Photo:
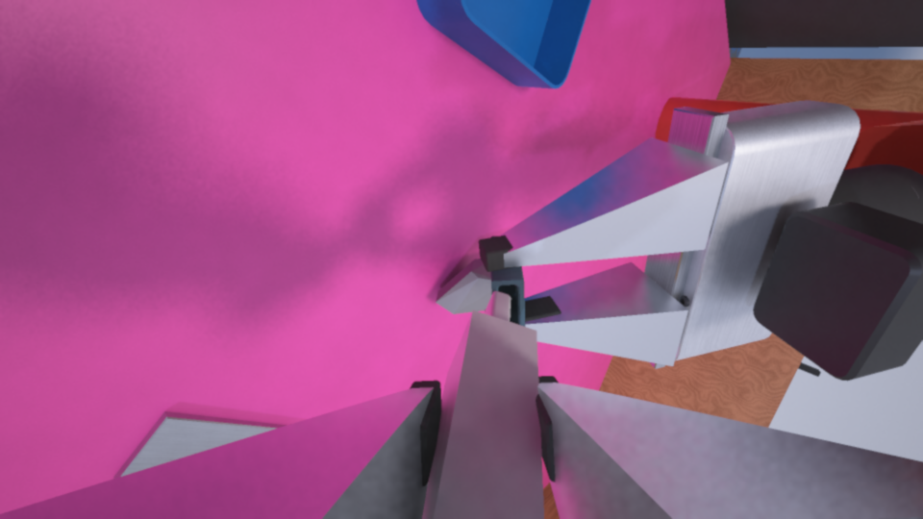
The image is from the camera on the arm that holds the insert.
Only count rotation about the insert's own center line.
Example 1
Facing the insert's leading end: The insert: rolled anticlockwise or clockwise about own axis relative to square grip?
anticlockwise
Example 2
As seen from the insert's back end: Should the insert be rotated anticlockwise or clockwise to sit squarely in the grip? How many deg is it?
anticlockwise, 20°
